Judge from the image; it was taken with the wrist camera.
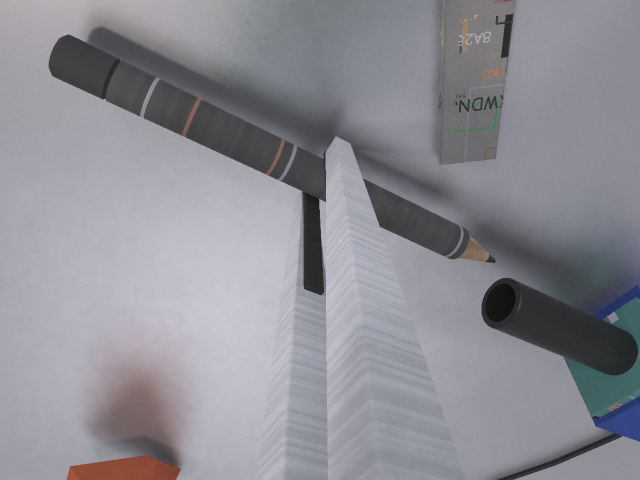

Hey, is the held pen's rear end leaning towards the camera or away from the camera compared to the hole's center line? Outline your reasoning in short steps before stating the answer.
If it were straight, the held pen would be seen about 51° from end-on
It's seen about 53° from end-on
Its rear end leans 53 - 51 = 2° away from the camera, so its leading end points towards the camera
=> Away
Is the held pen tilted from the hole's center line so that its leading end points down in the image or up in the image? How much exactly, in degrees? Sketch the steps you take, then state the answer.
Leading end at [494, 261]
50 mm back along its center line: [366, 200]
If it were straight, that would be at [367, 202]
The difference has a component of 1.3 px up in the image
At about 3.38 px/mm, that's 1.3 / 3.38 = 0.4 mm
Its rear end leans asin(0.4 / 50) = 0° that way
=> 0°
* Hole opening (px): [499, 302]
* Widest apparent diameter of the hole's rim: 40 px
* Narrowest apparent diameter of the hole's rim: 28 px
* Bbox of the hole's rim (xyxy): [485, 283, 515, 321]
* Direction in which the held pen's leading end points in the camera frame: [0.87, 0.38, 0.30]
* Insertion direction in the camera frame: [0.87, 0.37, 0.33]
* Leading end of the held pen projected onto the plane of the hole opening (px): [517, 272]
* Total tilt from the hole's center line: 2°
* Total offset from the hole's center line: 12.0 mm
